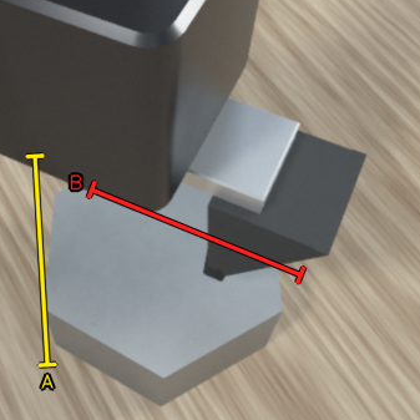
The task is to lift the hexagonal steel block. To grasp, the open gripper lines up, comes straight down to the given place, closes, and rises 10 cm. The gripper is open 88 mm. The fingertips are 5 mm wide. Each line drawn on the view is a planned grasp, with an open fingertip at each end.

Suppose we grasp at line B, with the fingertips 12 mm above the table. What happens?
It slips out of the fingers as they lift.
